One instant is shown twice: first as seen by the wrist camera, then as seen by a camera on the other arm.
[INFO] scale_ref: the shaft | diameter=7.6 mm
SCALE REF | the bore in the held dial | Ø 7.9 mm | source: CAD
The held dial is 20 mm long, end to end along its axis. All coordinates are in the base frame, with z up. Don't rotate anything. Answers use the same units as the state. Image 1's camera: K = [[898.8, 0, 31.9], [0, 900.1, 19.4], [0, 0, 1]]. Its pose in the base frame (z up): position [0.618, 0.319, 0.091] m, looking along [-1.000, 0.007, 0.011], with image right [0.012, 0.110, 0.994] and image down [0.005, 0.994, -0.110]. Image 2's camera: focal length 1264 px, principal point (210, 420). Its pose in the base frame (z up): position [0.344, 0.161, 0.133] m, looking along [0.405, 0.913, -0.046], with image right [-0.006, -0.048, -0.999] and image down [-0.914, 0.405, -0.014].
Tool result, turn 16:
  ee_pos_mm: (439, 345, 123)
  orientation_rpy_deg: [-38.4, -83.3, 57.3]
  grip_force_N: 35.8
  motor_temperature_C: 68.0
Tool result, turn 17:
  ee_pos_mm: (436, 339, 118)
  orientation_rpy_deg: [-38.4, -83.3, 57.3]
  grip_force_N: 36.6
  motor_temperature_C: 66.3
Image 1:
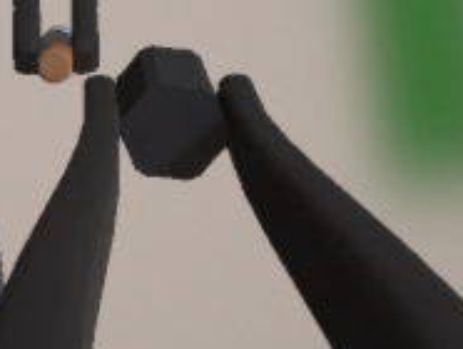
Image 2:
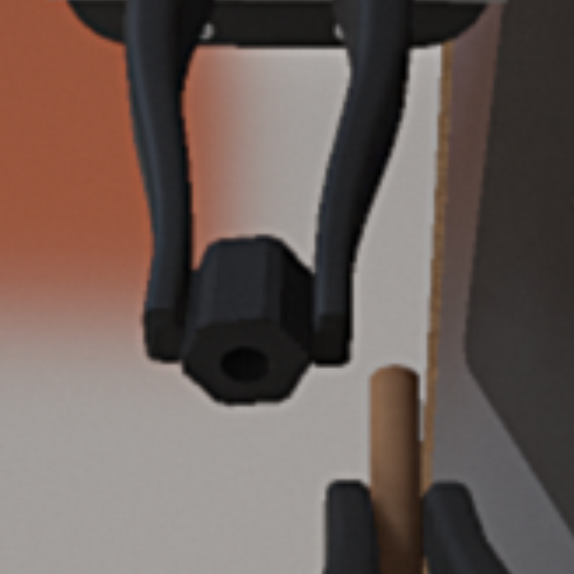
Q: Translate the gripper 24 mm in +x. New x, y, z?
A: (460, 339, 118)
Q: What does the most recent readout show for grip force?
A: 36.6 N
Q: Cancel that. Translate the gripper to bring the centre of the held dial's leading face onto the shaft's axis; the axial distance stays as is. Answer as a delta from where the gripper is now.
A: (-1, -7, -22)
